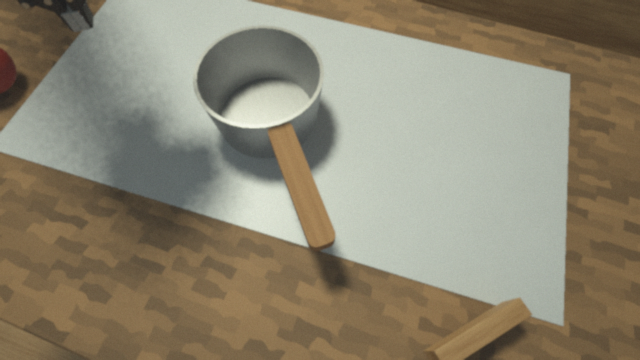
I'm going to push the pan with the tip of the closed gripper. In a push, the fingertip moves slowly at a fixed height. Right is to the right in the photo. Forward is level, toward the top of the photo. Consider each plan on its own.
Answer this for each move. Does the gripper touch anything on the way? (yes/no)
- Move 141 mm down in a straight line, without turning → yes
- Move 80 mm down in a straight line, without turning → no
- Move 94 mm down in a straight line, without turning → no
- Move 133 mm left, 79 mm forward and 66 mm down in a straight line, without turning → no
